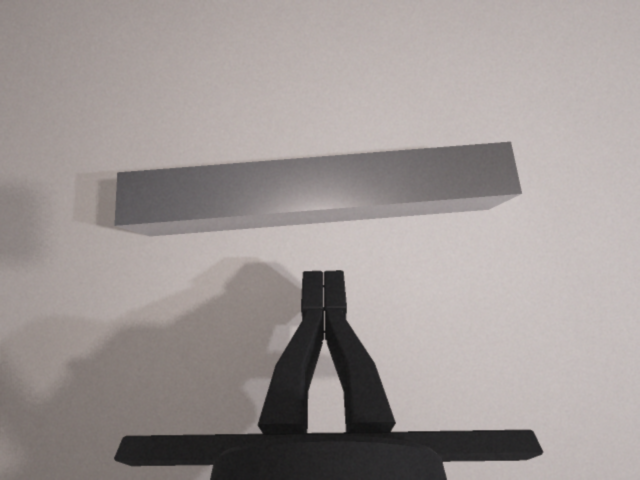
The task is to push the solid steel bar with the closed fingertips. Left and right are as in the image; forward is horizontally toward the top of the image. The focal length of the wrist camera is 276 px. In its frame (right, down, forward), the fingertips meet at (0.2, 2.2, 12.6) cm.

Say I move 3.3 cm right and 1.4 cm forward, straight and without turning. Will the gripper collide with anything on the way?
No
